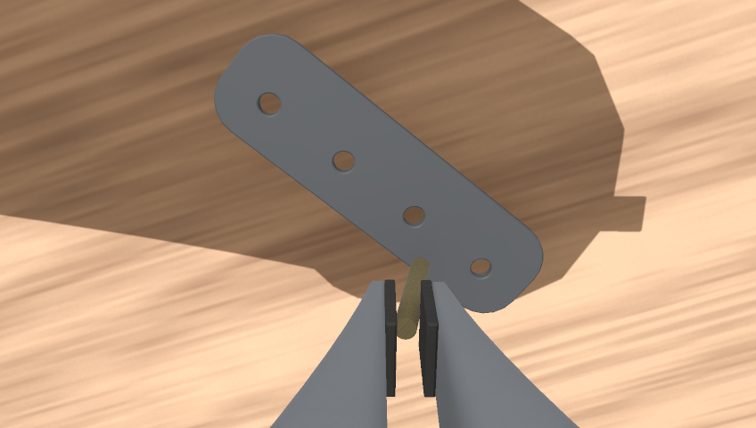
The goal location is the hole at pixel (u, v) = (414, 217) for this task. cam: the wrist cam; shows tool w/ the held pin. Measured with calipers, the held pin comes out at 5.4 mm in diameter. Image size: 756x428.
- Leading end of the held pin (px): (420, 266)
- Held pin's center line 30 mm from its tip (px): (408, 315)
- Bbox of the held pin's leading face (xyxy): [410, 257, 430, 275]
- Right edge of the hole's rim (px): (424, 215)
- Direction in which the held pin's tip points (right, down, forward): [0.15, -0.31, 0.94]
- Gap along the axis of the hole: 3.2 mm
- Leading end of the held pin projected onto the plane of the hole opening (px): (419, 261)
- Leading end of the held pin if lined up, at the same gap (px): (414, 221)

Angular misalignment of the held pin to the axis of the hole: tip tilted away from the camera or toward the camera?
Away

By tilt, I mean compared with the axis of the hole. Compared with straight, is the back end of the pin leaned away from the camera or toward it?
Toward the camera

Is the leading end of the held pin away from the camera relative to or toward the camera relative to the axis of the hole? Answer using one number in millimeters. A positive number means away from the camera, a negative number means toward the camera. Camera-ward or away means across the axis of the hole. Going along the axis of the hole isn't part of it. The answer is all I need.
13.3

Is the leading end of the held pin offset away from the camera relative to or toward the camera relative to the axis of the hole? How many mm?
Away, 13.3 mm

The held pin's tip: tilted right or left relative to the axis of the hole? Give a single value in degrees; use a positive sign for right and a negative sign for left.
8
